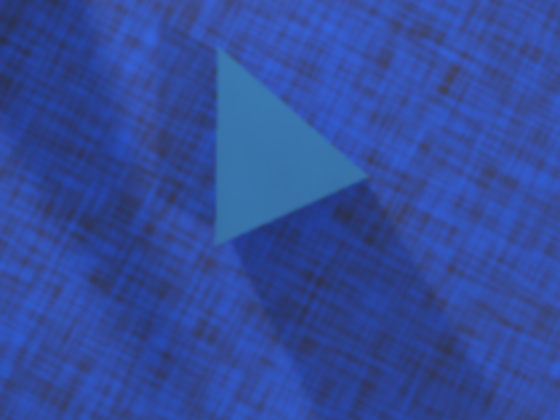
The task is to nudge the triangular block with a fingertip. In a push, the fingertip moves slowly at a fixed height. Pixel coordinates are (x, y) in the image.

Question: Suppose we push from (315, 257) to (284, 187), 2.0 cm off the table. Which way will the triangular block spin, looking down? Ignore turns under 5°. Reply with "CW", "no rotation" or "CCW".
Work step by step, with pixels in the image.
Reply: In the image, it goes mostly up.
The center of mass is at (271, 157).
The push's line passes through the center of mass.
Pushing up, through the center of mass, slides it with almost no turn.
Answer: no rotation
